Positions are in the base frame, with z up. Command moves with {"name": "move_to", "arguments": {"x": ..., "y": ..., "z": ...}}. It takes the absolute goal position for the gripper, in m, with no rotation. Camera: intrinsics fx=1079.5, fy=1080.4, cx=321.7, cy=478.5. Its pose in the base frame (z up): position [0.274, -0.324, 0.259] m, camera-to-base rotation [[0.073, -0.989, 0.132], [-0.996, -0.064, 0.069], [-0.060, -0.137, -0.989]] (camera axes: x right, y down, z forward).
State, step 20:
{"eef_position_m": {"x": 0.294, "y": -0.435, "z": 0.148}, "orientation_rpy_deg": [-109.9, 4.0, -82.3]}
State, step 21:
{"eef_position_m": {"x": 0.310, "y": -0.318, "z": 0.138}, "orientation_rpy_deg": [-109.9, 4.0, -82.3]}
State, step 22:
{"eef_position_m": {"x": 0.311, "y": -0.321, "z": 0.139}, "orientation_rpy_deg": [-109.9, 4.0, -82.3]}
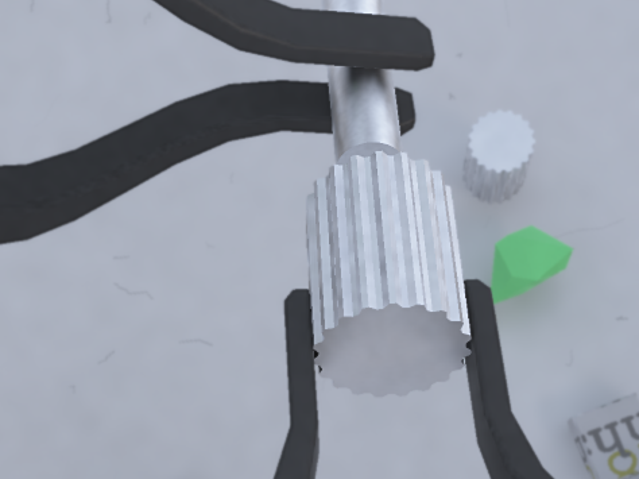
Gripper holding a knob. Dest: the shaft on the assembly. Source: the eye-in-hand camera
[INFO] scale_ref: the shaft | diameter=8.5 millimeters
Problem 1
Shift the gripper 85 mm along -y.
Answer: {"name": "move_to", "arguments": {"x": 0.311, "y": -0.406, "z": 0.139}}
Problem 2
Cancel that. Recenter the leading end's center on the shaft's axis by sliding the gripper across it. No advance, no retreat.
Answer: {"name": "move_to", "arguments": {"x": 0.310, "y": -0.321, "z": 0.137}}
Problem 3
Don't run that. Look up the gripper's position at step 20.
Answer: {"x": 0.294, "y": -0.435, "z": 0.148}
